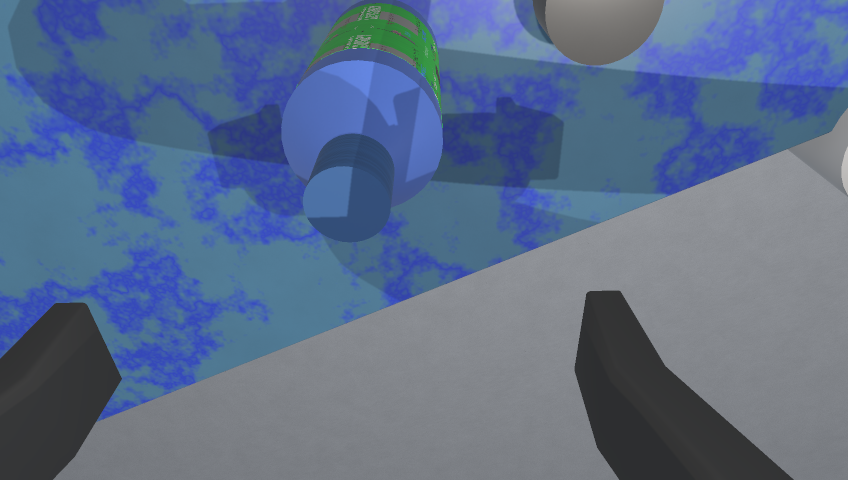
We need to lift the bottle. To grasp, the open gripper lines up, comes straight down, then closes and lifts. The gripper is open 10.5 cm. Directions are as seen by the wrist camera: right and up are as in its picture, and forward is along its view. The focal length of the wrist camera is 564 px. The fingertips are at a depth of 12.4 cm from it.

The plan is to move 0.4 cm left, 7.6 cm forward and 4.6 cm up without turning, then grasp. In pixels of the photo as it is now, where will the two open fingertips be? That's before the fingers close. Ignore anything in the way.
(213, 177) and (508, 168)

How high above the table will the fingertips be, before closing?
14.4 cm

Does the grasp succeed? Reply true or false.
true

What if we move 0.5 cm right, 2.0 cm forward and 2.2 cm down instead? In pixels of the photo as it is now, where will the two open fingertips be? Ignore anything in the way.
(167, 412) and (576, 405)

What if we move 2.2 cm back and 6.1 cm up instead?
(38, 33) and (613, 13)

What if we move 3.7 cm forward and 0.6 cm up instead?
(177, 299) and (544, 291)

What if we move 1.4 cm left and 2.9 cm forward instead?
(115, 324) and (499, 315)

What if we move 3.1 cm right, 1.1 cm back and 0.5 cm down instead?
(226, 379) and (750, 369)

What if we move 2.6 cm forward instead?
(159, 326) and (553, 317)

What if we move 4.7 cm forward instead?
(191, 315) and (537, 307)
